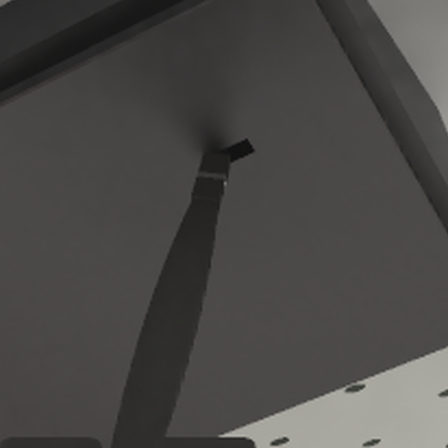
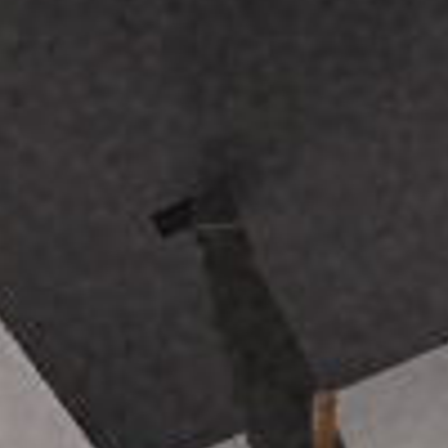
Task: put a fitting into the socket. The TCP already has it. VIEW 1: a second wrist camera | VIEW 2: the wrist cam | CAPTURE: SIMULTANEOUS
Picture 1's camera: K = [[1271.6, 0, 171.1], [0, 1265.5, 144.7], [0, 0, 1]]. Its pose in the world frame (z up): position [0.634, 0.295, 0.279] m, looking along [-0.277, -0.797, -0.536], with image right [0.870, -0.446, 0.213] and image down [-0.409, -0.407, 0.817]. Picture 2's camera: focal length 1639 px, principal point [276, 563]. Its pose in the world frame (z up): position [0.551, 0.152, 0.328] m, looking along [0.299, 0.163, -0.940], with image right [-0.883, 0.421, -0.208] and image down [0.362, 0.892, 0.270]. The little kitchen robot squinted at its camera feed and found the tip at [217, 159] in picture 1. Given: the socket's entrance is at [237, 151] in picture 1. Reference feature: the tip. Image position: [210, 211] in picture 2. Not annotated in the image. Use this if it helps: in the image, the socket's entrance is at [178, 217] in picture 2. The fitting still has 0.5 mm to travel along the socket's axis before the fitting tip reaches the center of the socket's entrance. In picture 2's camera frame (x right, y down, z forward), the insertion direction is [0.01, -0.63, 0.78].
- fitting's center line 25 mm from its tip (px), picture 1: [185, 273]
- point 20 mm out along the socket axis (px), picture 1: [244, 237]
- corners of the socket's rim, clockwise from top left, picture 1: [219, 151], [247, 138], [255, 151], [228, 164]
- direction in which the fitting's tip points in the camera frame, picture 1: [0.19, -0.58, 0.79]
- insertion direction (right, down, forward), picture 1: [0.00, -0.56, 0.83]
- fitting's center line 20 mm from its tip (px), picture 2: [249, 318]
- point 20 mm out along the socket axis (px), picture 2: [165, 333]
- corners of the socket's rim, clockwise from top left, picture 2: [149, 216], [192, 195], [207, 219], [164, 240]
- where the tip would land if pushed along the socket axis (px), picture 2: [210, 208]
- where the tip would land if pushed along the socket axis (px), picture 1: [217, 157]

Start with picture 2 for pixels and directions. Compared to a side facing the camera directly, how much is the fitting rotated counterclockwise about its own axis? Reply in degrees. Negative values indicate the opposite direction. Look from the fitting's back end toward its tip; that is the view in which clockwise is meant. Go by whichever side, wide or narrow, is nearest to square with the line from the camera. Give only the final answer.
-19

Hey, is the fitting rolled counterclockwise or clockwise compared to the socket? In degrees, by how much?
30° clockwise

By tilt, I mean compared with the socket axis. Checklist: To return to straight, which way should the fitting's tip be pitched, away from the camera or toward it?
The tip should be pitched 3° toward the camera.

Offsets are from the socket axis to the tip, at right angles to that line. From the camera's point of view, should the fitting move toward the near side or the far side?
Toward the far side.

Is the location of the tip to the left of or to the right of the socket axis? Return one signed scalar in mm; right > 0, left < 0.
3

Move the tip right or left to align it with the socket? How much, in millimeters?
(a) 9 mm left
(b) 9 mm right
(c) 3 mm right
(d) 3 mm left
d

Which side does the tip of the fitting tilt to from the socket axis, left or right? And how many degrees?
11° left

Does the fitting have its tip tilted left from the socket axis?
yes

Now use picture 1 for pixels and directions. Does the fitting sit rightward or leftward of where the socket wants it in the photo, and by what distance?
Leftward, 3 mm

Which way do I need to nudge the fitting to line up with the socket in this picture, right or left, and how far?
Right, 3 mm
